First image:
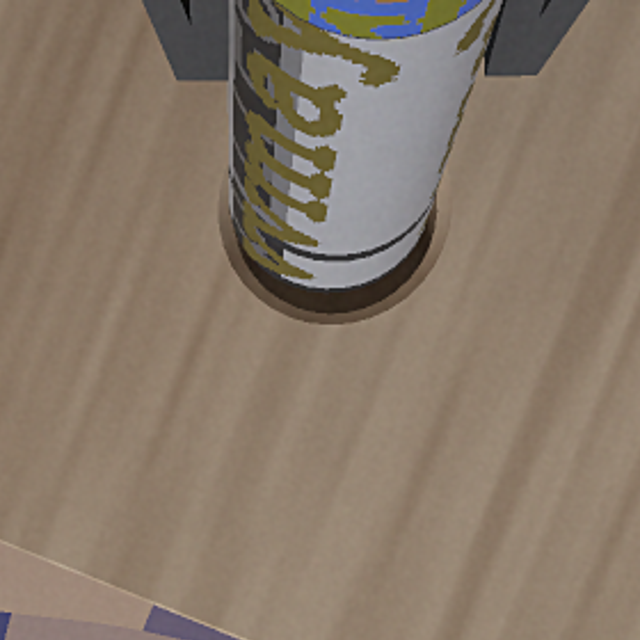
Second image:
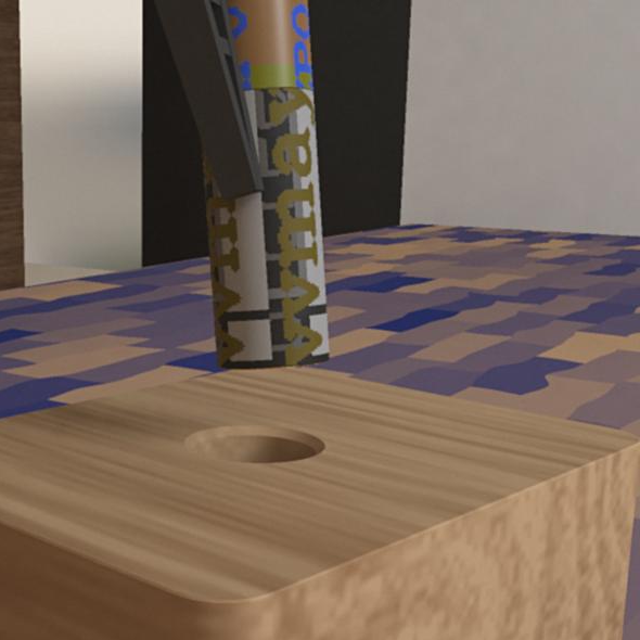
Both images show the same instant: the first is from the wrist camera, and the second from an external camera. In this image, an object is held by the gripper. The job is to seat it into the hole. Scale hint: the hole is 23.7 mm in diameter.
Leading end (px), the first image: (328, 196)
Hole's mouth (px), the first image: (334, 207)
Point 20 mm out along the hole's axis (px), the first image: (330, 150)
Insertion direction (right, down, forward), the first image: [0.11, -0.04, 0.99]
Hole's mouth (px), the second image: (254, 443)
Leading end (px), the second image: (273, 364)
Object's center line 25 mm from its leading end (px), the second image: (264, 231)
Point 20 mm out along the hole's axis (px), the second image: (256, 341)
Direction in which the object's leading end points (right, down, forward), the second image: [0.08, 0.99, 0.09]
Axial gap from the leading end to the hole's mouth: 15.8 mm
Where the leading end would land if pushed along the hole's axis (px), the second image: (270, 445)
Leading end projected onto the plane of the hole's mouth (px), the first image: (331, 237)
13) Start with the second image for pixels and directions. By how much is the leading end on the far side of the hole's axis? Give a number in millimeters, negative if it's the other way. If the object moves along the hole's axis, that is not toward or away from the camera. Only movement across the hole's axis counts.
-1.3
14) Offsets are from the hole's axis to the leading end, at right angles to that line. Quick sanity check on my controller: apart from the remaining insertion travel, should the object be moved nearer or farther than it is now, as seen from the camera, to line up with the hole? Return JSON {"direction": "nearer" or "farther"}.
{"direction": "farther"}
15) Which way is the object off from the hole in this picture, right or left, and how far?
Right, 3.2 mm
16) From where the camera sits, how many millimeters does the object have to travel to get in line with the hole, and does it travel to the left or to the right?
3.2 mm, to the left
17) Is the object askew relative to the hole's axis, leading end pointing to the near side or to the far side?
Near side
